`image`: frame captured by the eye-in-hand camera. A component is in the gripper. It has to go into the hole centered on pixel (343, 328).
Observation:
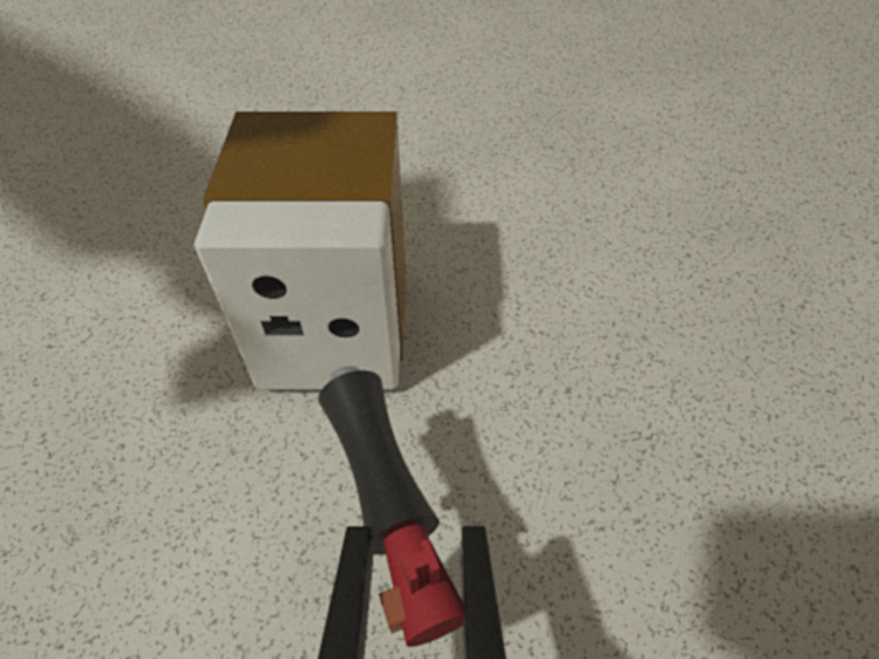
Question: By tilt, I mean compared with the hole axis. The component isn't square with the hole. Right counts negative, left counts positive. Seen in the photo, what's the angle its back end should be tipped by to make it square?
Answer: 21°

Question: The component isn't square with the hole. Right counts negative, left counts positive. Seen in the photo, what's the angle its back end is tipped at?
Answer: -21°

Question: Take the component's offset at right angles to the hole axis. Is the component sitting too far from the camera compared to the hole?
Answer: No

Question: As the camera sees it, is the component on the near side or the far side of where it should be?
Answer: the near side
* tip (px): [344, 376]
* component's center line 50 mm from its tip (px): [408, 548]
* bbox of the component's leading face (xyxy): [329, 365, 360, 386]
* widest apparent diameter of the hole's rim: 33 px
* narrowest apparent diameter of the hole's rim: 20 px
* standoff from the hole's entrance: 24 mm
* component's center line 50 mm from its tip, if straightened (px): [323, 564]
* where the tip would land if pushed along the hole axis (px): [352, 308]
